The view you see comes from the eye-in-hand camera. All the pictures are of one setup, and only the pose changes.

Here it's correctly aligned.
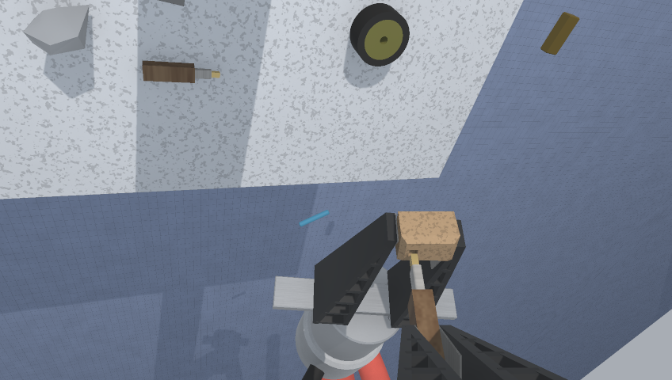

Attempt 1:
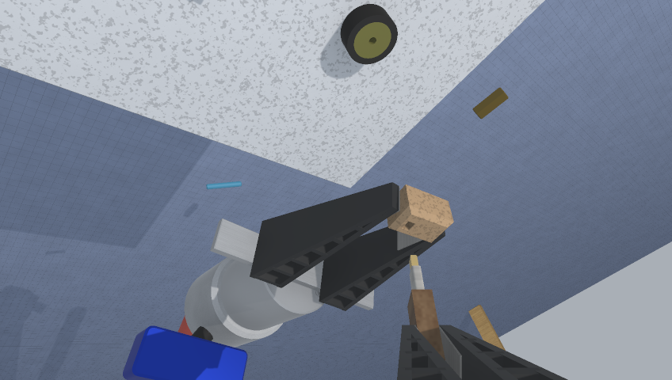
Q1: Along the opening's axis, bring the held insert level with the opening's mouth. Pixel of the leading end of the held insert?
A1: (408, 228)
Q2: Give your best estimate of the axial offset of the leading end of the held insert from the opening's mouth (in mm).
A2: 16

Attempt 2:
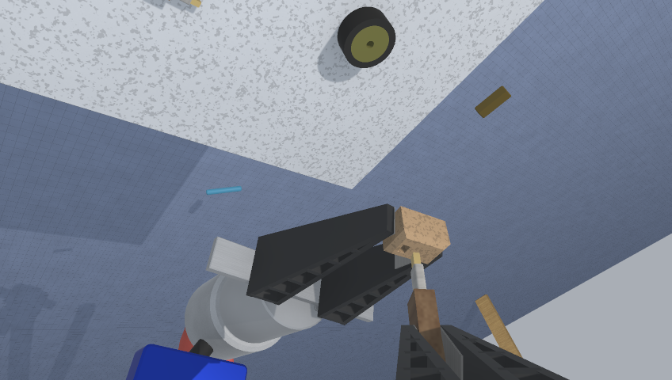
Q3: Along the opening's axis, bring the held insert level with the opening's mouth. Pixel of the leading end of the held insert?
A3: (413, 243)
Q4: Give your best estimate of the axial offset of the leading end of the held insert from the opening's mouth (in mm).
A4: 6
